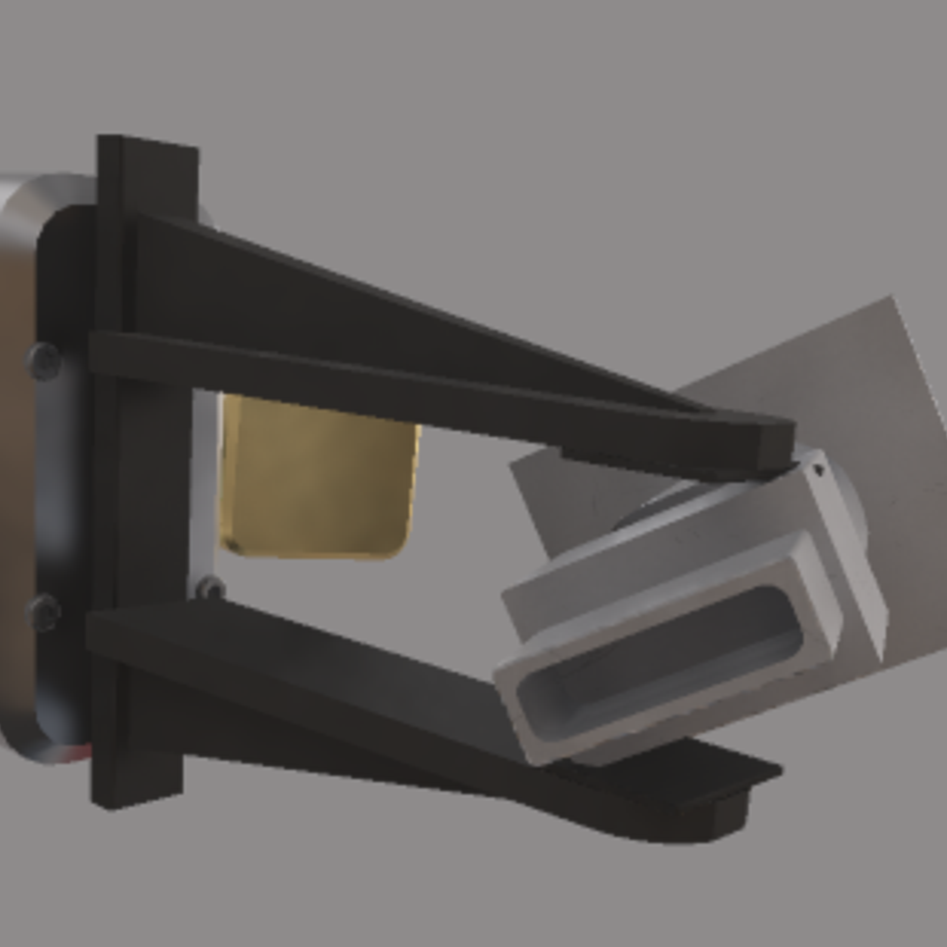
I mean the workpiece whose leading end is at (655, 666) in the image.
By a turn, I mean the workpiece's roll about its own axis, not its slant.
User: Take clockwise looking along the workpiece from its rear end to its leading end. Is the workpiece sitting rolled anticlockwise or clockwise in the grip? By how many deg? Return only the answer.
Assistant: 29° clockwise

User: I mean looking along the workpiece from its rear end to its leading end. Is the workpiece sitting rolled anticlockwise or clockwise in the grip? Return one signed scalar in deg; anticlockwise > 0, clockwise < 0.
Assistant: -29
